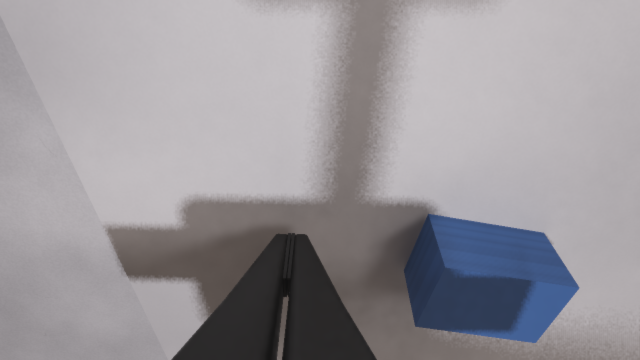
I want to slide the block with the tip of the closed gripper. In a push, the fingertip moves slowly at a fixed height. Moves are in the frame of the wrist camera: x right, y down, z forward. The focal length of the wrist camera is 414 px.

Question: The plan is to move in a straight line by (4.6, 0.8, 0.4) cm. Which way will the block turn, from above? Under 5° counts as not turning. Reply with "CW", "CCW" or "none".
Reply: none

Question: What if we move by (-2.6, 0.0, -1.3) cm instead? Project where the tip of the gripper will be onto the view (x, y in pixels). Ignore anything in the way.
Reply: (200, 248)

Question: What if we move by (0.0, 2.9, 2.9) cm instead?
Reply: (298, 302)
